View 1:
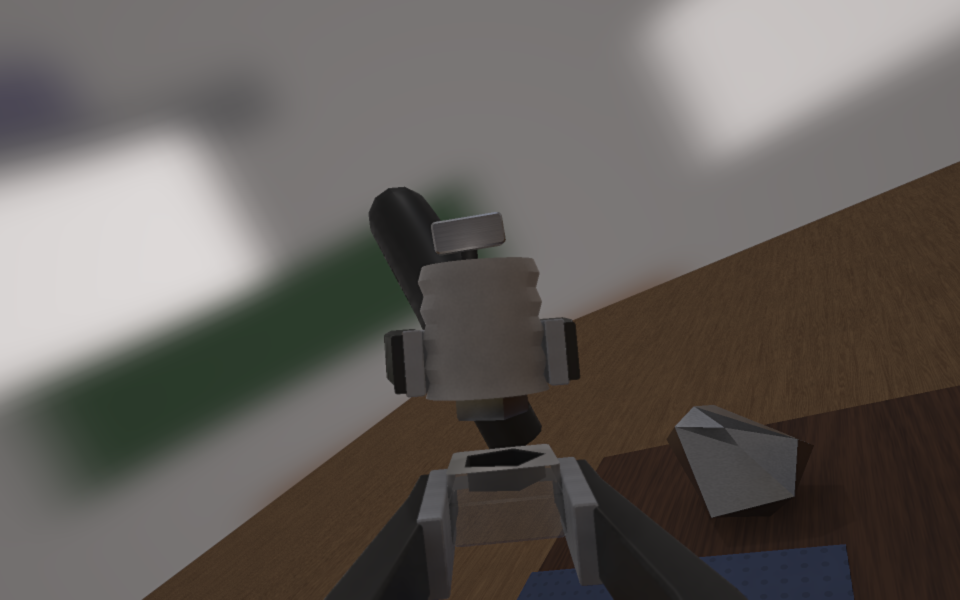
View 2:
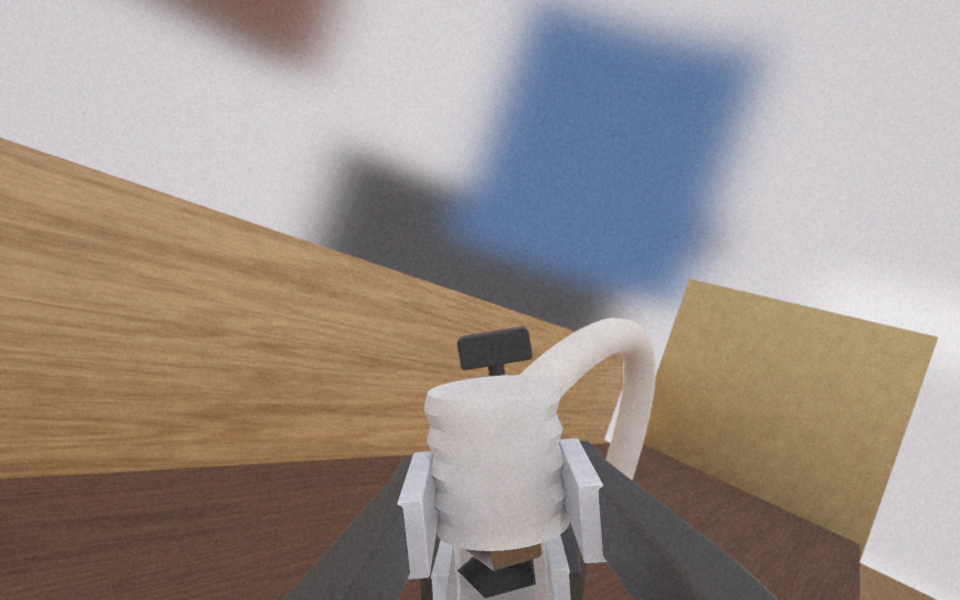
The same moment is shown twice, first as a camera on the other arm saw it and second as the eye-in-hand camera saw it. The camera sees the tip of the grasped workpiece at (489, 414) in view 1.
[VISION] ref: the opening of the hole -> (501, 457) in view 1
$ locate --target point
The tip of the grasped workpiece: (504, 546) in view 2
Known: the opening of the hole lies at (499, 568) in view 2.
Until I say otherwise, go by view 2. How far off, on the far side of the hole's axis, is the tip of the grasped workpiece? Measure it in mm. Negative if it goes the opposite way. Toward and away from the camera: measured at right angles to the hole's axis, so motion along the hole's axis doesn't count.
-8.8
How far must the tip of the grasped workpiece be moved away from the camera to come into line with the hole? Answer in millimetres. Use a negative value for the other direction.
8.8
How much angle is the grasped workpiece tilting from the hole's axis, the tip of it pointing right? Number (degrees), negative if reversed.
1
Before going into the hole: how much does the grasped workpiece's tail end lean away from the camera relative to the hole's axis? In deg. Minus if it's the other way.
3
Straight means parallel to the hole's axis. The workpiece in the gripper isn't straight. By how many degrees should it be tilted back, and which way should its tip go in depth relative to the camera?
3°, tip away from the camera
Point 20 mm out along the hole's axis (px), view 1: (496, 403)
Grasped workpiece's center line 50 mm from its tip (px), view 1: (479, 288)
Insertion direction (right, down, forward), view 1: [0.10, 0.99, -0.10]
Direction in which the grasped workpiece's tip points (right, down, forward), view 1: [0.08, 1.00, -0.05]
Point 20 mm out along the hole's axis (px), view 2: (495, 520)
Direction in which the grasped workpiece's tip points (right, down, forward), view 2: [0.09, 0.99, 0.09]
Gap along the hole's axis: 15.1 mm
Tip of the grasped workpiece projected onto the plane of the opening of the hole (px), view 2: (507, 583)
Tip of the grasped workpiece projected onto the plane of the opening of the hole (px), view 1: (493, 453)
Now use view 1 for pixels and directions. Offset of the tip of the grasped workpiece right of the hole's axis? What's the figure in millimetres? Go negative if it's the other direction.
-2.9
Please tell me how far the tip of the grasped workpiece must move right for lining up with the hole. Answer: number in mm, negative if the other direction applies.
2.9
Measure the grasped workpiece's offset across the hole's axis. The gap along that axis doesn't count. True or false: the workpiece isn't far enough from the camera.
False
